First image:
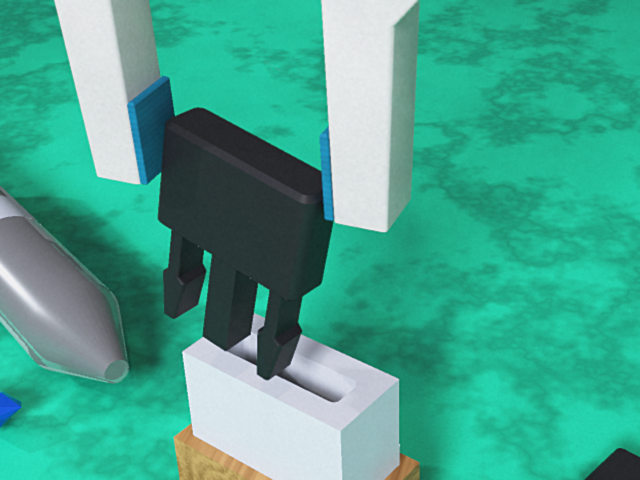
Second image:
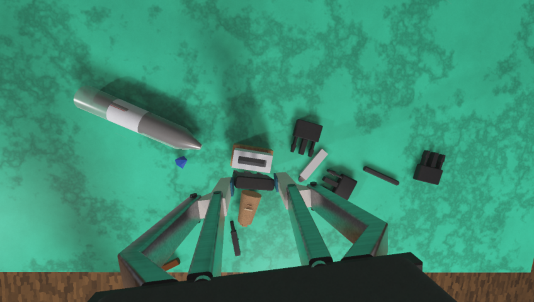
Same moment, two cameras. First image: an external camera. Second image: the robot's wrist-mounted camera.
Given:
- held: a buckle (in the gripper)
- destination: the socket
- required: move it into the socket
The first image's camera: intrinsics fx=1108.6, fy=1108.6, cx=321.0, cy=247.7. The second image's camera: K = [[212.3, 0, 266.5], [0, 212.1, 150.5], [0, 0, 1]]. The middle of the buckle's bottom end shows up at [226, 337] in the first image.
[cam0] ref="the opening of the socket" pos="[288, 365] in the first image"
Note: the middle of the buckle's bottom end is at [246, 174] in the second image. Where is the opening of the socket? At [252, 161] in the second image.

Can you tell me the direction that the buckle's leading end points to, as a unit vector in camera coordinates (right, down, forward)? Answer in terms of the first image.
[-0.15, 0.81, 0.57]
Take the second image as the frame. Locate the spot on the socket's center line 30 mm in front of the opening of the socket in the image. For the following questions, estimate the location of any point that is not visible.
[253, 167]
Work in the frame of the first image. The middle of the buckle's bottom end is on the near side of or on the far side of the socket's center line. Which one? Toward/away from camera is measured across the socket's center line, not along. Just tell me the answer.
Near side
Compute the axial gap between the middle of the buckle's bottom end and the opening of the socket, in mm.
13 mm
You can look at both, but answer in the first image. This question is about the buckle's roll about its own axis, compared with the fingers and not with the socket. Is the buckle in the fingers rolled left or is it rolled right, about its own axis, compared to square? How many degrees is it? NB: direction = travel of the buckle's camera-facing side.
Left, 13°
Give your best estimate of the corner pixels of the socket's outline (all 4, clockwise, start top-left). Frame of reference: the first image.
[219, 348], [245, 329], [360, 383], [335, 404]
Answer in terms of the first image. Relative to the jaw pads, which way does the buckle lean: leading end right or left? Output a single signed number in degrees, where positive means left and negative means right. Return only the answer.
12
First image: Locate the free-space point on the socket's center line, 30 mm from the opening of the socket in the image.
[279, 242]
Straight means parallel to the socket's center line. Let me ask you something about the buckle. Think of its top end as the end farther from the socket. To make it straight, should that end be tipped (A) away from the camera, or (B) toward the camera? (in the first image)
A
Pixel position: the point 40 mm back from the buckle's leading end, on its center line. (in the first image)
[249, 164]
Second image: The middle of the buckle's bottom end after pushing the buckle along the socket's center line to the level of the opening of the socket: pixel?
[246, 172]
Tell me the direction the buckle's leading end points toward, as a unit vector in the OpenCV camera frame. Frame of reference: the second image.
[-0.28, -0.07, 0.96]
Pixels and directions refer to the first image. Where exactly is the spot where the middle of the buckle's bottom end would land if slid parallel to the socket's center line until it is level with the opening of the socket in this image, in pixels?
[231, 387]
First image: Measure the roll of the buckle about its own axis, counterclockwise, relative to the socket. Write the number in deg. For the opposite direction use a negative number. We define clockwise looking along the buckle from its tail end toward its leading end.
1
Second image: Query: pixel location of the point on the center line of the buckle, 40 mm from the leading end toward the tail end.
[254, 182]
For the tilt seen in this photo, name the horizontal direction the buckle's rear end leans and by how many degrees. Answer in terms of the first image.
Right, 10°
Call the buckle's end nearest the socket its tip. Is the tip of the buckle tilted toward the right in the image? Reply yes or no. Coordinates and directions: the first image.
no
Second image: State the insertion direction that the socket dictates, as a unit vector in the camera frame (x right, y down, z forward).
[-0.09, -0.12, 0.99]
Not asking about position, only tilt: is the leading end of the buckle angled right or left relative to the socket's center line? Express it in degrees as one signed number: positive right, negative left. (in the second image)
-11
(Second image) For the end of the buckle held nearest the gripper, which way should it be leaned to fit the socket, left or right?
left
